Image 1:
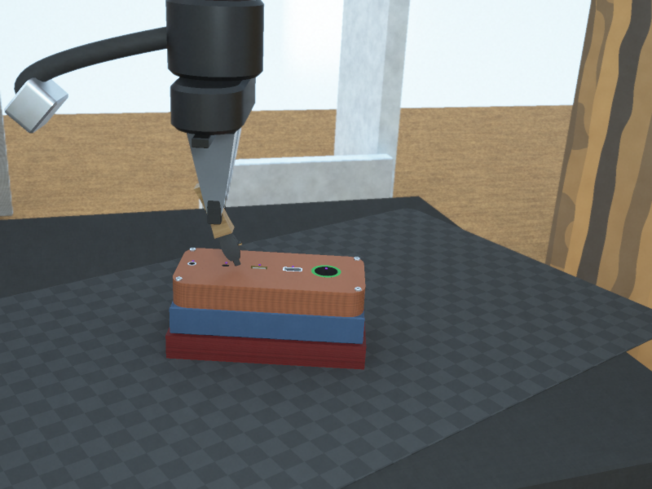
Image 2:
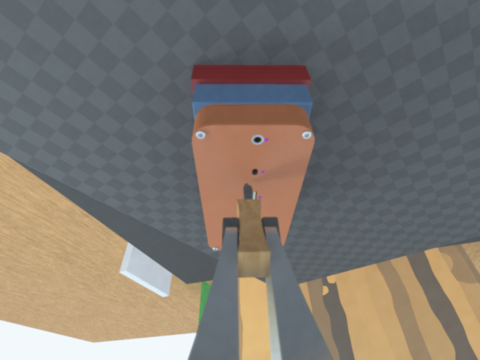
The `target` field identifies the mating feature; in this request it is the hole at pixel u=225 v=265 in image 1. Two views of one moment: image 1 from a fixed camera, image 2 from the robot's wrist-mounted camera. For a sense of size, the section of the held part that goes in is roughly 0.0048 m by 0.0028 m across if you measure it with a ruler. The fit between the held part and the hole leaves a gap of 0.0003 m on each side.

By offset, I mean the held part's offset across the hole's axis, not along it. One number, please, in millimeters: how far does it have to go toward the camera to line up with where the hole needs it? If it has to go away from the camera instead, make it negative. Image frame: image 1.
-6 mm
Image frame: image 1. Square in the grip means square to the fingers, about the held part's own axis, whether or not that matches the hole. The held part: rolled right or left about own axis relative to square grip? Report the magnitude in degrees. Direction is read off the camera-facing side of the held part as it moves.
Can't tell exactly from this view: somewhere between 25 deg left and 11 deg right. I'd look again from closer, or from another side.
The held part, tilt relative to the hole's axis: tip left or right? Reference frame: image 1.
right
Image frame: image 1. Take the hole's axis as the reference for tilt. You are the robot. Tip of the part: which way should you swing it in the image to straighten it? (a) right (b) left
b
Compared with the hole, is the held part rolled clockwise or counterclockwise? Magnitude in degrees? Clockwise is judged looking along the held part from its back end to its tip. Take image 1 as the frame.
Hard to tell from this view: somewhere between 17 deg clockwise and 19 deg counterclockwise. A closer look or another angle would help.
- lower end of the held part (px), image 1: (237, 265)
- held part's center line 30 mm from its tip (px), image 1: (222, 228)
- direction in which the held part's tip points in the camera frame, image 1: [0.32, 0.88, 0.35]
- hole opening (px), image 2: (255, 171)
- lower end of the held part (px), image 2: (246, 186)
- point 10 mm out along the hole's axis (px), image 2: (255, 184)
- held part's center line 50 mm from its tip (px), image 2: (251, 238)
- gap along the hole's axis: 0.003 m
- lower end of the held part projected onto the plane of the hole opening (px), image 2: (246, 182)
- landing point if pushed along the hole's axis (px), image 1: (237, 268)
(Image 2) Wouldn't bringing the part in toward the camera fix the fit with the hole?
Yes
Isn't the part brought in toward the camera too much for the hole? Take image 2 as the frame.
No
